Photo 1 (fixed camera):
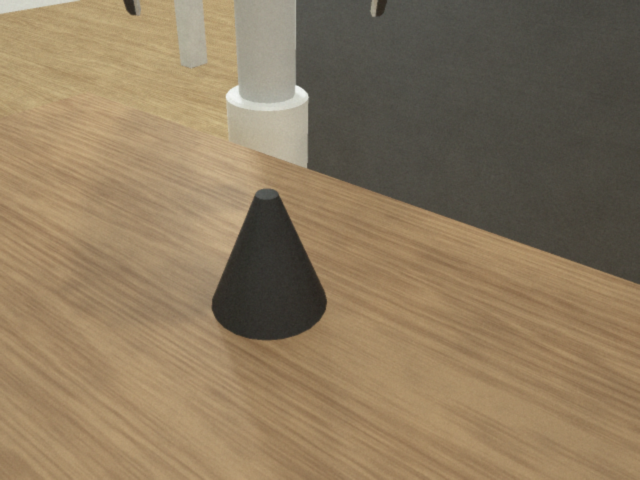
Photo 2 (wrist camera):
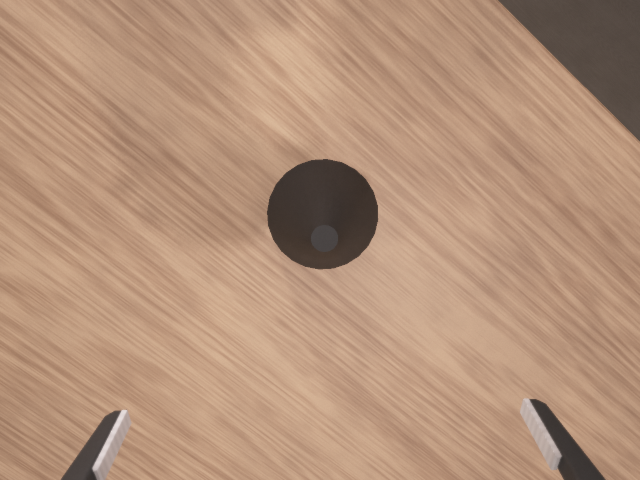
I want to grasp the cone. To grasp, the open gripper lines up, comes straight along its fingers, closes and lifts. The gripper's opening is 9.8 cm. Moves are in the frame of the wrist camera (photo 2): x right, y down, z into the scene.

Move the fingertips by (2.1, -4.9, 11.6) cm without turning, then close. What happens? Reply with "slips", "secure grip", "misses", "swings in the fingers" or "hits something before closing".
secure grip

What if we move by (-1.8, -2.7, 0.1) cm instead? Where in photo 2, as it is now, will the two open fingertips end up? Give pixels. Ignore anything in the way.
(61, 307) and (448, 296)

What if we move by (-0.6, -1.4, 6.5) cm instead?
(188, 313) and (429, 306)

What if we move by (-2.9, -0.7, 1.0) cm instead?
(40, 376) and (397, 366)

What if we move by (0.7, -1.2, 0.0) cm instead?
(159, 369) and (550, 358)

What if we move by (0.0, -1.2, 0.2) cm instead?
(132, 366) and (518, 355)

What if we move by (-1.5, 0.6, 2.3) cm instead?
(113, 404) and (434, 395)

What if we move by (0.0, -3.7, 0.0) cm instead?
(130, 268) and (520, 257)

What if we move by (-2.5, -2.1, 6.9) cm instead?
(145, 296) and (381, 289)
